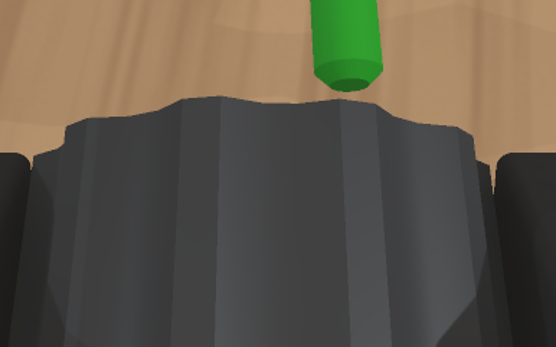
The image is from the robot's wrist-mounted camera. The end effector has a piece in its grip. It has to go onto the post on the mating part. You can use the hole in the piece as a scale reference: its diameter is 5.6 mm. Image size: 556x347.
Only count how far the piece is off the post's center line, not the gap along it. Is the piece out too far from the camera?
No
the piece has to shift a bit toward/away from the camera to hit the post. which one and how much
away, 6.2 mm
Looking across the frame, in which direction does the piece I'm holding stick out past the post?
To the left.
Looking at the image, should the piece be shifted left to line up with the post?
No
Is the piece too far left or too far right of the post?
left
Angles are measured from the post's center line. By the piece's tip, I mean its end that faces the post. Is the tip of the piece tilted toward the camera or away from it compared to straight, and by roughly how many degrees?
Away from the camera, 2°
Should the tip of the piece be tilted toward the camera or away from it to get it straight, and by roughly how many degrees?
Toward the camera, 2°
